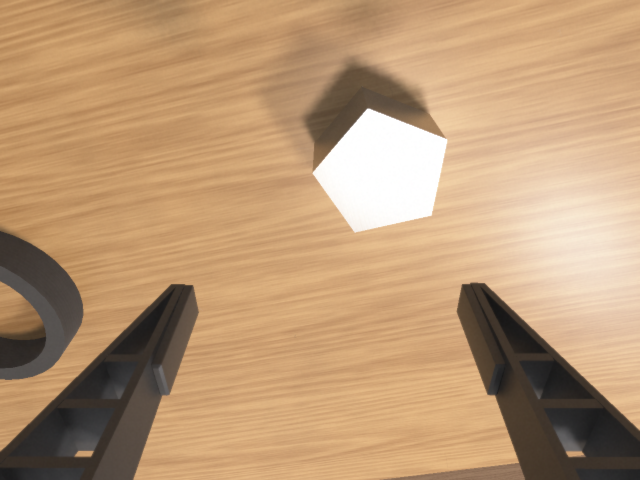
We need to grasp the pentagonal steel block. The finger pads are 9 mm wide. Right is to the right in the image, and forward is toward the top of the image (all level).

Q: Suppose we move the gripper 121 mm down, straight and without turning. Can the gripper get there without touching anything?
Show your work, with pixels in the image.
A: Path of the gripper's tip: [327, 297] to [326, 134]
Height above the table: 127 mm to 6 mm
After 92 mm, a finger hits the pentagonal steel block at [405, 146].
Answer: No

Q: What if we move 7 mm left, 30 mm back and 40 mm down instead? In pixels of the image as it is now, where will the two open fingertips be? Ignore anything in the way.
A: [217, 291] and [397, 290]
